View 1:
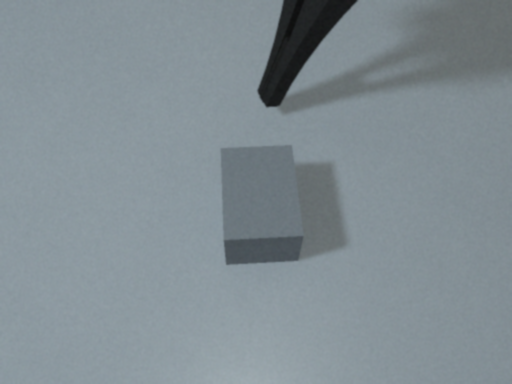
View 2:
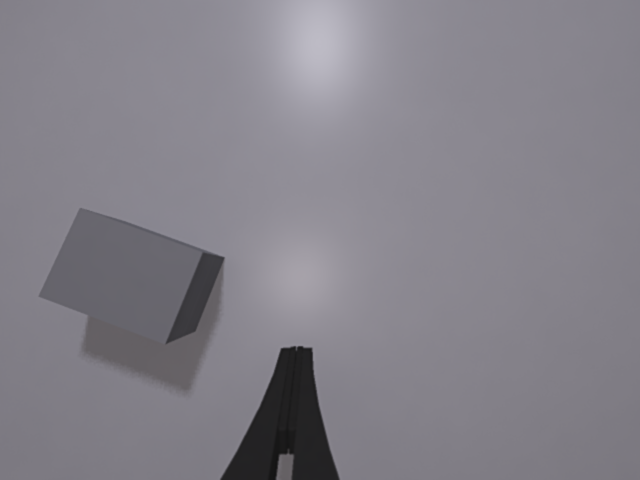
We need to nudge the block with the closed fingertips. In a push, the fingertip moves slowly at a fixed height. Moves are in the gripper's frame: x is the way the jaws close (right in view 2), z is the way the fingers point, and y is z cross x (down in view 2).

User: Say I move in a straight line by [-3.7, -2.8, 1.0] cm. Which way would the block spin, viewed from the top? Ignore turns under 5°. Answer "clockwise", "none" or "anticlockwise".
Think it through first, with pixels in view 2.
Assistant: The push goes from [297, 355] to [196, 271].
In view 2, it goes mostly left.
The center of mass is at [142, 274]. Projected to the push's height, it's at [147, 274].
The push's line passes above the center of mass.
Pushing left, above the center of mass, turns it counterclockwise.
Answer: anticlockwise

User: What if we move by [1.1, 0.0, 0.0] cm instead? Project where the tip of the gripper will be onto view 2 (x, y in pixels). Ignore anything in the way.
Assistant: [329, 354]

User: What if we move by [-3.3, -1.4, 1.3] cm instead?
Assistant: [212, 303]

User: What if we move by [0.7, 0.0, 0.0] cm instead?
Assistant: [317, 355]
